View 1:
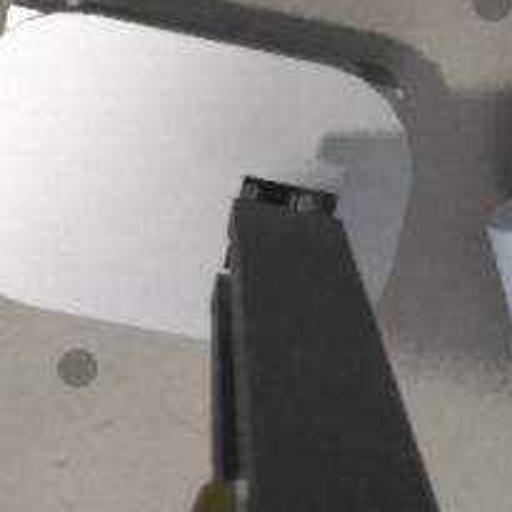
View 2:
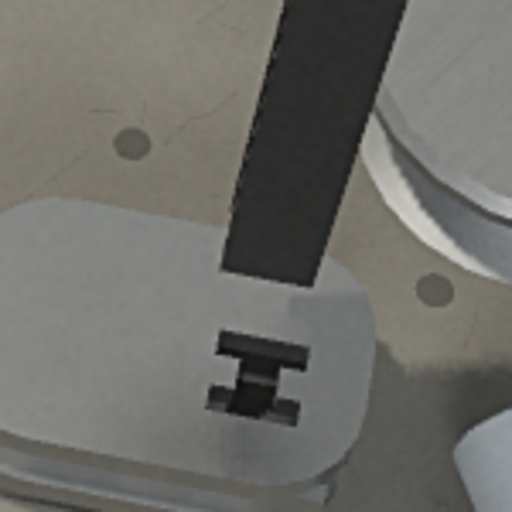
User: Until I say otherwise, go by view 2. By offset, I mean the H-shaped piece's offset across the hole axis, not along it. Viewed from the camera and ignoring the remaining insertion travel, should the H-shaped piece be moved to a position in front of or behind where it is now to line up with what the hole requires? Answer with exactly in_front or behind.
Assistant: in_front

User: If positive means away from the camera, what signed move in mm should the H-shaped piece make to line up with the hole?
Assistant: -4.5 mm

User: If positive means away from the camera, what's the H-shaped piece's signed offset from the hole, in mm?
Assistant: +4.5 mm

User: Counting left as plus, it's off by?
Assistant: 3.9 mm

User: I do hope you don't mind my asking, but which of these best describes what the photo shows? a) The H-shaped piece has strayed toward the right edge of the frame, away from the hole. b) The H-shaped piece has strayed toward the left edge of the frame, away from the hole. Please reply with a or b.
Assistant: b
